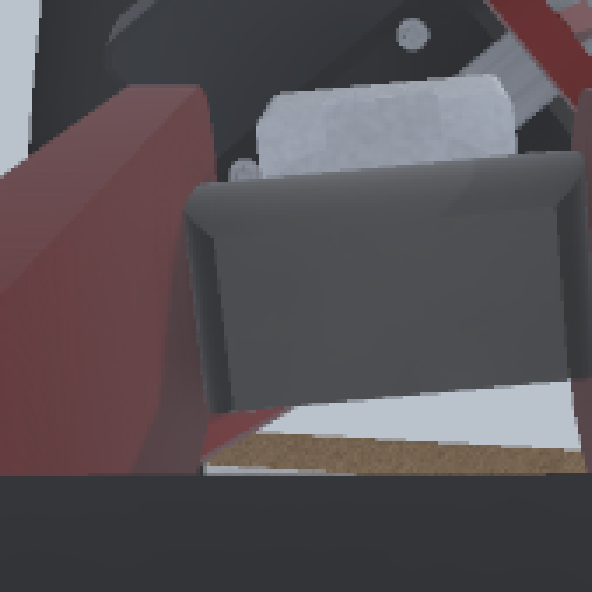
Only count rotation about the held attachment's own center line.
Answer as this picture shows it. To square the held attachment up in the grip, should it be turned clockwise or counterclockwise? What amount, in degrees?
Clockwise, 6°
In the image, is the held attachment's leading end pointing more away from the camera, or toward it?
Away
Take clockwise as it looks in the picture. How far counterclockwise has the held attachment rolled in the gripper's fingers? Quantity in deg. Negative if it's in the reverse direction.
6
